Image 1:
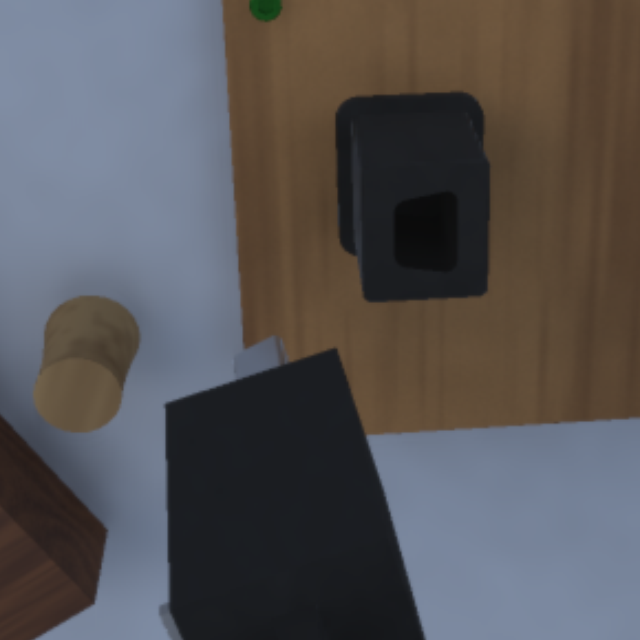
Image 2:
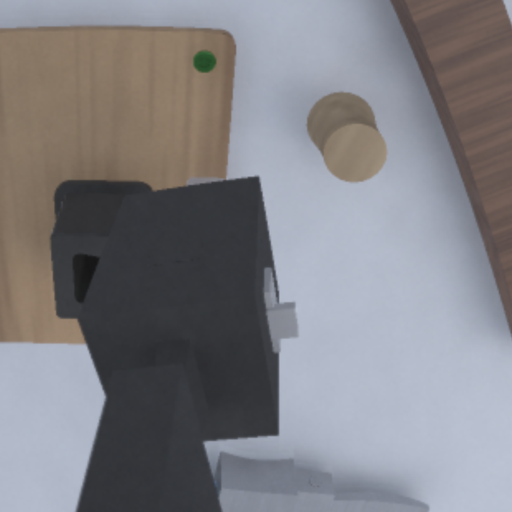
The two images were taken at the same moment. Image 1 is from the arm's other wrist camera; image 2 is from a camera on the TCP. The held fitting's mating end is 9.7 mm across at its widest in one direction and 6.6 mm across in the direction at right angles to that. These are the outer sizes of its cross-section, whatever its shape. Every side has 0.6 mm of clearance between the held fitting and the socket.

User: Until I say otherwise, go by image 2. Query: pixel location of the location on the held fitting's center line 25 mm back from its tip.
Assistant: [199, 277]

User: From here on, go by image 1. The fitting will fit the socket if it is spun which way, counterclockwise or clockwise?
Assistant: clockwise

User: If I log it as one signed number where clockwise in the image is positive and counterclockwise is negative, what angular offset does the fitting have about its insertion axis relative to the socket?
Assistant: -14°

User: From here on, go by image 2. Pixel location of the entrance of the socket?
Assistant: [94, 279]

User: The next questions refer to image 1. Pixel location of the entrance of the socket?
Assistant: [426, 233]

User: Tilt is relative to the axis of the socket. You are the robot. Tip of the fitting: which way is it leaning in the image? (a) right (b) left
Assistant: b

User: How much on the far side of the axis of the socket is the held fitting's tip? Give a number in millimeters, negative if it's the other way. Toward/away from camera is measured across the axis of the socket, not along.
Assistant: +15.7

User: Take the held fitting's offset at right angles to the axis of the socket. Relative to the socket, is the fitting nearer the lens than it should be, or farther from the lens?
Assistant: Farther

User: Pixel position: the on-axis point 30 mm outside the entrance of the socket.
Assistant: [463, 366]

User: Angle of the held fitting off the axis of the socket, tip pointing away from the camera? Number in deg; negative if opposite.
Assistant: -1

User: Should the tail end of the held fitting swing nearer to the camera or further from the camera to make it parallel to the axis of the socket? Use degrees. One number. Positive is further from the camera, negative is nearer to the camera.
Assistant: -1

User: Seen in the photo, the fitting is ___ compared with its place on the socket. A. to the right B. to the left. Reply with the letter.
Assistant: B

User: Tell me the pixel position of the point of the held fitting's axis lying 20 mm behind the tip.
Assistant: [281, 469]

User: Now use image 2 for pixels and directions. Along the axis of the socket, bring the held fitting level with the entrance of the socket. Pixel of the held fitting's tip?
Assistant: [211, 197]

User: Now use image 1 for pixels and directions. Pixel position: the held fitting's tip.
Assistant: [265, 371]

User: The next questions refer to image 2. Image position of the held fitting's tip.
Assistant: [211, 199]

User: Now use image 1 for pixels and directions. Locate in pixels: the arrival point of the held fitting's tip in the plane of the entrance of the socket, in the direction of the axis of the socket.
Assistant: [265, 367]

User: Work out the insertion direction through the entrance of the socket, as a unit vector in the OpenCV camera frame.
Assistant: [-0.08, -0.36, 0.93]
